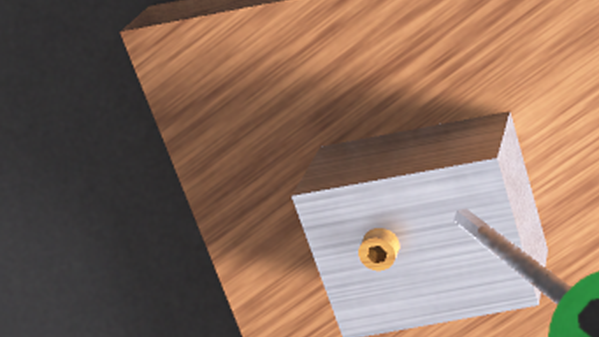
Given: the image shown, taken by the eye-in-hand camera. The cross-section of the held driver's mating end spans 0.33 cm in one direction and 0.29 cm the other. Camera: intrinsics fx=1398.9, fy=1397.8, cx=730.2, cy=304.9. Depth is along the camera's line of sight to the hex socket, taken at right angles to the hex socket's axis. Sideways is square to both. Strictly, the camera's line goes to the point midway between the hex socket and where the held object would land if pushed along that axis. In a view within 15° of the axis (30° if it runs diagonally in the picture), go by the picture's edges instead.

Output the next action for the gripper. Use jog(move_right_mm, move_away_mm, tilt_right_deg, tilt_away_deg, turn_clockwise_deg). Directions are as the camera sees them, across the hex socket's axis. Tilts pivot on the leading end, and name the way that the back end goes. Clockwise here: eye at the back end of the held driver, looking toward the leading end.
jog(-11.3, 15.0, -25, 17, -8)
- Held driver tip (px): (462, 217)
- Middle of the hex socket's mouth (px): (376, 254)
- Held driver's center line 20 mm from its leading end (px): (509, 253)
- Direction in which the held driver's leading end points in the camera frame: [-0.52, -0.34, 0.78]
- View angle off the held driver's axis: 28°
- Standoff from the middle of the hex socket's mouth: 0.005 m
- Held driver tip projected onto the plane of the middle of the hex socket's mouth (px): (466, 203)
